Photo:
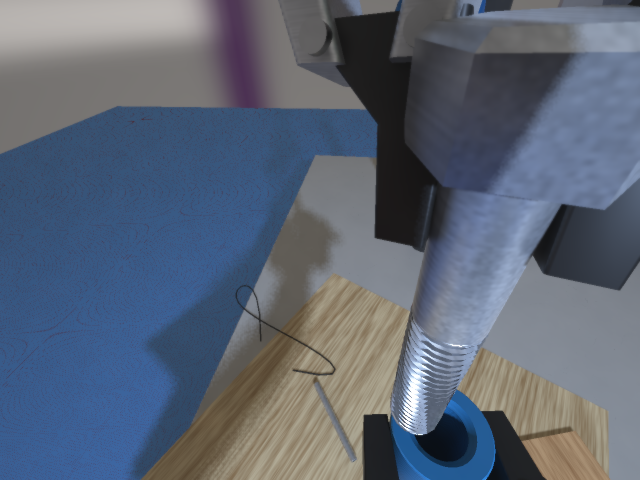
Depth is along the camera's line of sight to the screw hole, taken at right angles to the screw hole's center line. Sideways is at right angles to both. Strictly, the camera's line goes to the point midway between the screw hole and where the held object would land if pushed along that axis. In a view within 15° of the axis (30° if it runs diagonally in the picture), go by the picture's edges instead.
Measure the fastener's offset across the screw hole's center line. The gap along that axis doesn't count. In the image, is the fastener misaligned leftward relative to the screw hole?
Yes
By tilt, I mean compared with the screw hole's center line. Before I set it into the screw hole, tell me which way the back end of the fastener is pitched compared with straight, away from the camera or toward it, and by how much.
Toward the camera by 4°
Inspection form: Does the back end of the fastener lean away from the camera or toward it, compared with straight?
The back end leans 4° toward the camera.
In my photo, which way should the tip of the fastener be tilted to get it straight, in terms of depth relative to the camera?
Toward the camera
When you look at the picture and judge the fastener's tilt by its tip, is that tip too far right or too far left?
The tip is too far left.
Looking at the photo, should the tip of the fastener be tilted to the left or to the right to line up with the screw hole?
To the right.
